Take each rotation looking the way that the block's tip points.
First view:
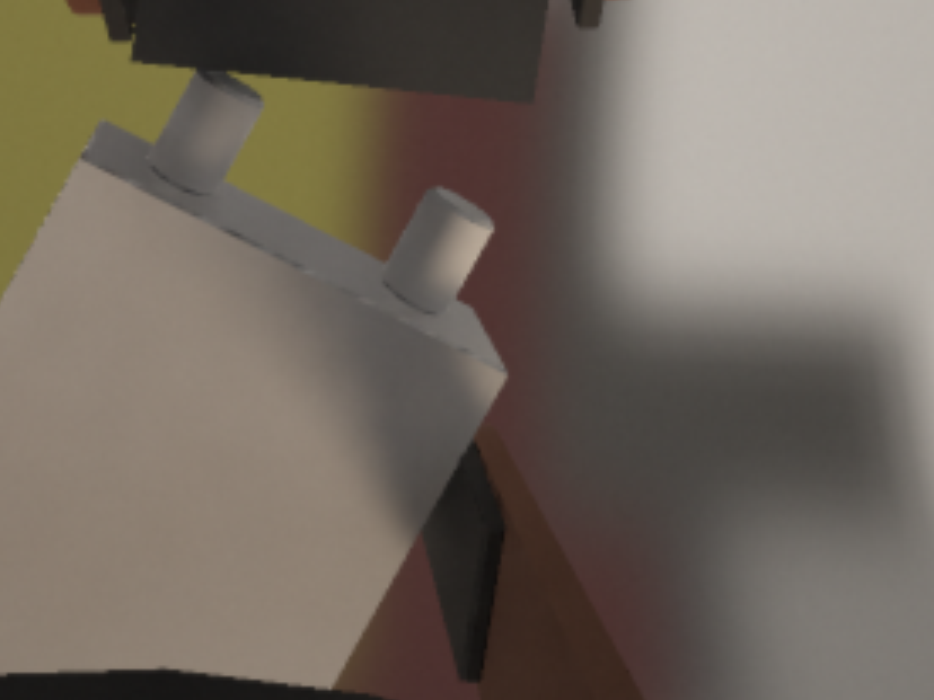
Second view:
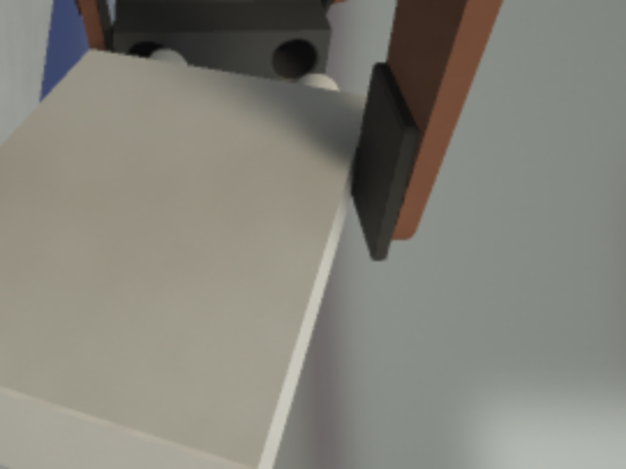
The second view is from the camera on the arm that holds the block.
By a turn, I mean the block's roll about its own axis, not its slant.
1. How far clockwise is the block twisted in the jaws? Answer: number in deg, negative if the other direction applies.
+0.3
